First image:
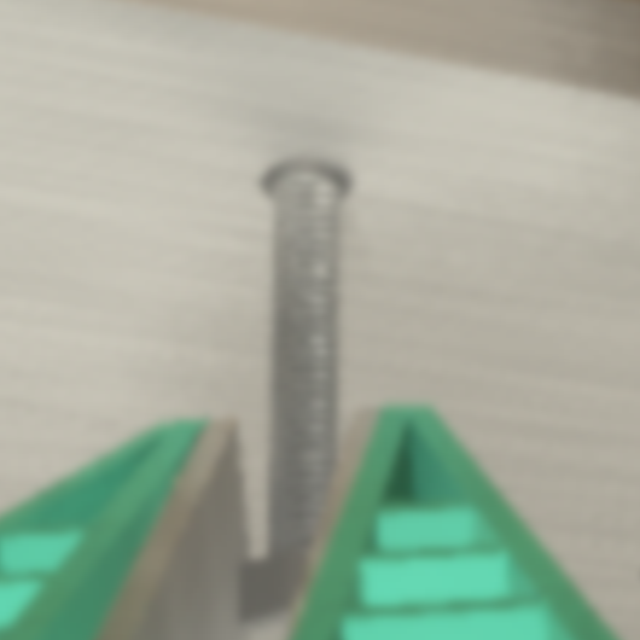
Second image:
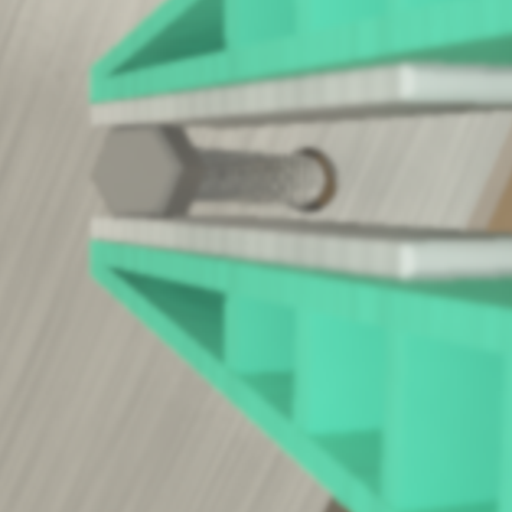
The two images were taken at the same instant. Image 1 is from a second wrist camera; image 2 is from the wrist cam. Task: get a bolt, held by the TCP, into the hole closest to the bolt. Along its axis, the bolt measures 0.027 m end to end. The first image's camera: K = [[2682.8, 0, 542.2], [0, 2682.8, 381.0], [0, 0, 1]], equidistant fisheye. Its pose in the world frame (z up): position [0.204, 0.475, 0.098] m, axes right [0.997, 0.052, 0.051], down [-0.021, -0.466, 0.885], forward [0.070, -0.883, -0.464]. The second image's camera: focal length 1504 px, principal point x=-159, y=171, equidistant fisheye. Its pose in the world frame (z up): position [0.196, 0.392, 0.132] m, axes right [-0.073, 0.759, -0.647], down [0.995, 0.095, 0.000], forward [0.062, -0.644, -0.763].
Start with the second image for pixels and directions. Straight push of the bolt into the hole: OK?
Yes. It's lined up and straight, so guide it straight in.
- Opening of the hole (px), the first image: x=307, y=183
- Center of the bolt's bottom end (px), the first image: x=307, y=189
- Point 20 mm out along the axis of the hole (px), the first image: x=310, y=499
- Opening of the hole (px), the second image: x=307, y=180
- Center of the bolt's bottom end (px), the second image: x=303, y=180
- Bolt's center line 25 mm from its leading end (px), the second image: x=151, y=172
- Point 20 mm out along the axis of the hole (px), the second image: x=199, y=181
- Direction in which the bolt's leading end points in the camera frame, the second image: [0.67, 0.03, 0.74]
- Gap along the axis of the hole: 0.2 mm
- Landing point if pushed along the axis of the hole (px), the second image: x=304, y=179
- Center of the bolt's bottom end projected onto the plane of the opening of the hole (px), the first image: x=307, y=185

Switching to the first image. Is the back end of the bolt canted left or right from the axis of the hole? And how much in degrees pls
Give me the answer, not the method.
Left, 1.3°
